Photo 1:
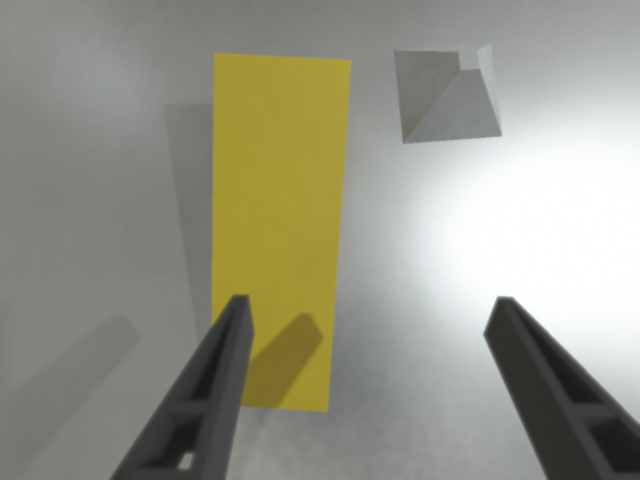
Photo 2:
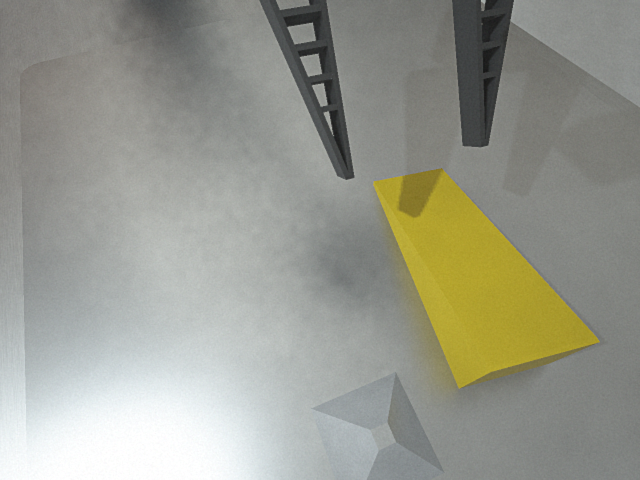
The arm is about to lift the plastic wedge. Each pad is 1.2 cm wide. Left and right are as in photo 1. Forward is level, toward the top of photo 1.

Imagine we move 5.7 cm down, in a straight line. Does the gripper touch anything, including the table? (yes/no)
yes
